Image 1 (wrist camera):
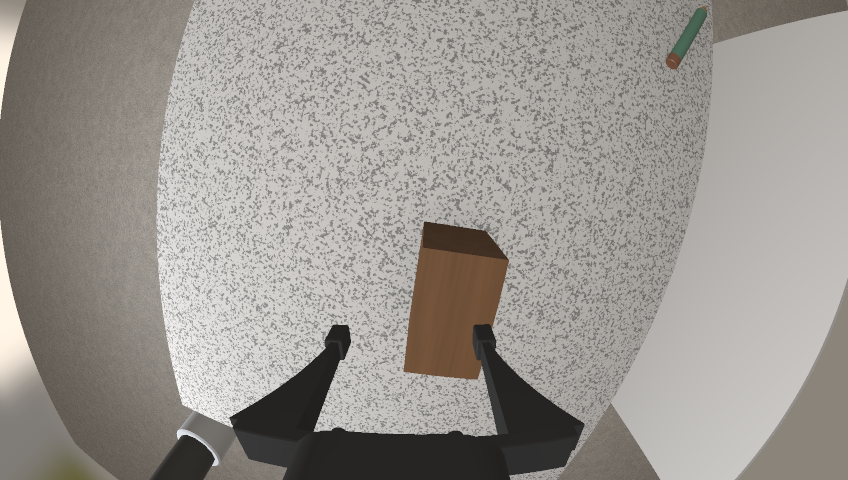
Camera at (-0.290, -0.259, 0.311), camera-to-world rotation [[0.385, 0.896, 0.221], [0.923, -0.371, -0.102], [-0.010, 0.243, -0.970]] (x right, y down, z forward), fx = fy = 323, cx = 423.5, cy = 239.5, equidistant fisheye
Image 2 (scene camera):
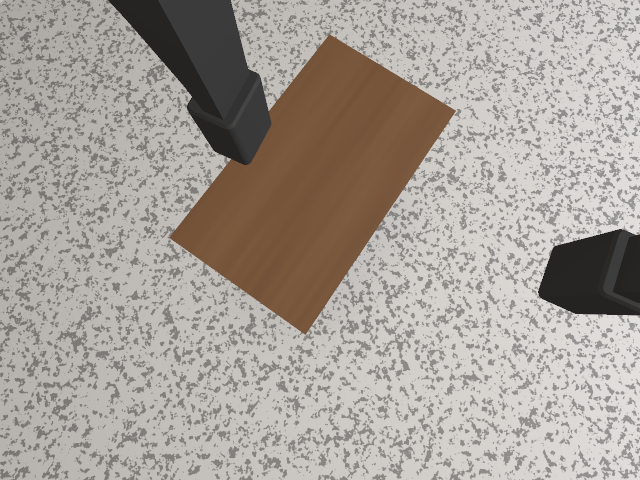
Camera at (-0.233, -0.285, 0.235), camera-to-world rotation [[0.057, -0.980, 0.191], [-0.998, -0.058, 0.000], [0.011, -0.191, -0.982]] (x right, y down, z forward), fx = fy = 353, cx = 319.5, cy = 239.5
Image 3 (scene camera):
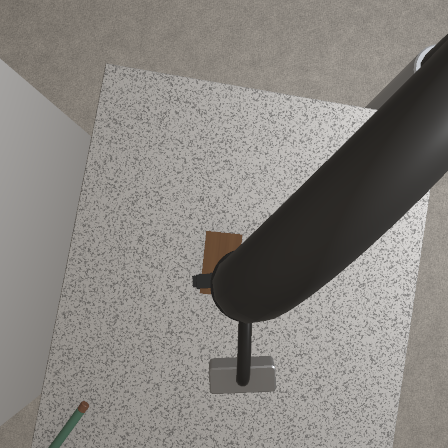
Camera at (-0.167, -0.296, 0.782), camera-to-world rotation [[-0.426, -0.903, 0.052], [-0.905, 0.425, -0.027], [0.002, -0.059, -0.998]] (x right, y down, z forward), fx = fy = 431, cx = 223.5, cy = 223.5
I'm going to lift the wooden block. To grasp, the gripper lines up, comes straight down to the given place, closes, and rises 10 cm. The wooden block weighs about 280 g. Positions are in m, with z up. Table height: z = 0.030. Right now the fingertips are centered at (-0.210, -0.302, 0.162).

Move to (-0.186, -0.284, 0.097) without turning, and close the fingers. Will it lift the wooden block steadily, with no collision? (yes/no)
yes
